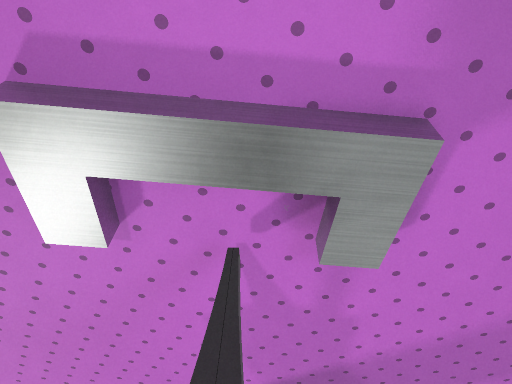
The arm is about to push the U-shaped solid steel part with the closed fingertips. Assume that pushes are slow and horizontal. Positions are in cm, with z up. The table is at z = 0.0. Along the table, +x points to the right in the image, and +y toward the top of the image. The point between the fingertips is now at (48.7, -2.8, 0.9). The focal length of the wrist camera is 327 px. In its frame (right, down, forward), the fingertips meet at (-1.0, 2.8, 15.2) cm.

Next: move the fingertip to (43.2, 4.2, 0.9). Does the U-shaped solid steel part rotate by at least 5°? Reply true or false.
true
